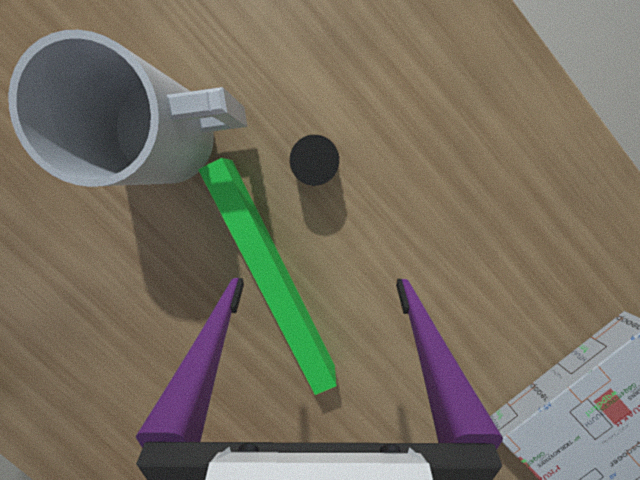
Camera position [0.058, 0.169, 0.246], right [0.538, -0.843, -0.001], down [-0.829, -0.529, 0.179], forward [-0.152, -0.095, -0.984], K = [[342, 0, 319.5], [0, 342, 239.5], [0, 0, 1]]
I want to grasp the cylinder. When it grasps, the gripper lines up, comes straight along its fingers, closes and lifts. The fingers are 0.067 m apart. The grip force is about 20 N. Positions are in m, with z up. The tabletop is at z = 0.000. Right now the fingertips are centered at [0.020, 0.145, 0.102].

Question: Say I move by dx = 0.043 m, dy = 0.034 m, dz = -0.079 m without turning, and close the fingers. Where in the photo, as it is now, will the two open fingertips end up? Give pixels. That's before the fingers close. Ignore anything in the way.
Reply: [258, 160] and [363, 161]

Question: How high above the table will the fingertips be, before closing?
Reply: 0.023 m

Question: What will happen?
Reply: It's held firmly, and lifts cleanly.

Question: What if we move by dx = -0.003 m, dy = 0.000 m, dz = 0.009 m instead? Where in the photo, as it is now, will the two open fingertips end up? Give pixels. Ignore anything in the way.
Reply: [235, 293] and [396, 293]

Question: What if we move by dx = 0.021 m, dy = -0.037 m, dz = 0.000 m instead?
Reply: [340, 286] and [492, 287]

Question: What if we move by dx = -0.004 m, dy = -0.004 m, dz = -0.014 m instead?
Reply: [254, 283] and [393, 284]

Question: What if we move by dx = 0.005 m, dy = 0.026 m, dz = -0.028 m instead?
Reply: [216, 230] and [347, 230]
